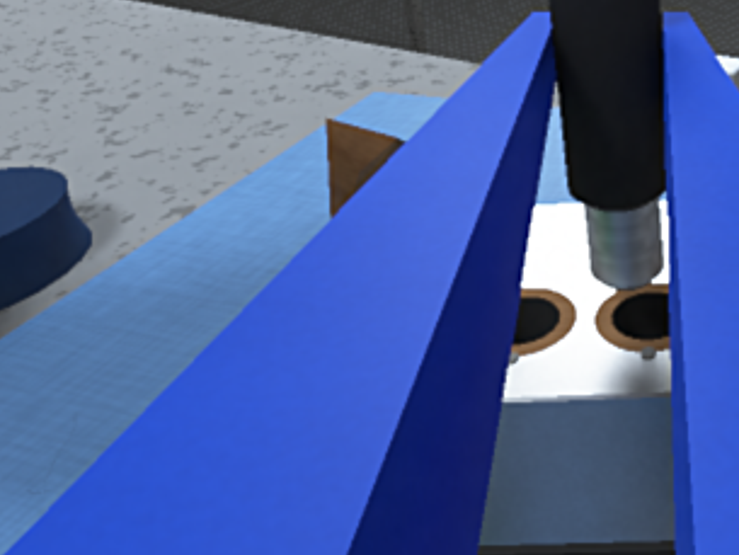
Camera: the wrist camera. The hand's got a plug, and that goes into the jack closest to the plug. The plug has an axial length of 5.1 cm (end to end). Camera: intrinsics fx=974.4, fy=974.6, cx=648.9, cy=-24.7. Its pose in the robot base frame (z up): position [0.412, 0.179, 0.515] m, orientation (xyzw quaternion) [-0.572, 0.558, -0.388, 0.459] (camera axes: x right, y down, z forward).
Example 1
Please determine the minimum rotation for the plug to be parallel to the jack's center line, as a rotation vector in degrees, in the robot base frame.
[0, 0, 0]
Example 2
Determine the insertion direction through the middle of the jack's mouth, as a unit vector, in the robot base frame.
[0.00, 0.00, -1.00]
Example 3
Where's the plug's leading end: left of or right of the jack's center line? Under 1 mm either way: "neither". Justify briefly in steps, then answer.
Bottom at [627, 275], jack at [650, 315]
Gap along the axis ≈ 5.8 mm
Pushed straight in, it lands at [631, 312]
Its miss has a component of 19.1 px left
Scale that way ≈ 7.38 px/mm
Offset = 19.1 / 7.38 = 2.6 mm
Answer: Left
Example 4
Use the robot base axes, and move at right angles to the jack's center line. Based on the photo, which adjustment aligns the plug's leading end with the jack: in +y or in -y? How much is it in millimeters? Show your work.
Move right ≈ 2.6 mm, along [0.13, -0.99, 0.00]
Move away from the camera ≈ -1.0 mm, along [0.99, 0.13, 0.00]
y: 2.6 × -0.99 + -1.0 × 0.13 = -2.7 mm
Answer: 2.7 mm -y
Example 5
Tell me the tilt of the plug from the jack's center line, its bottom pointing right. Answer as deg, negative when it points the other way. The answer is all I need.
0
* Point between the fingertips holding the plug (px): [611, 33]
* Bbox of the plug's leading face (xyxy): [601, 260, 654, 291]
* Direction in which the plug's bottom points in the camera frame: [0.07, 0.96, 0.28]
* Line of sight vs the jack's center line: 55°
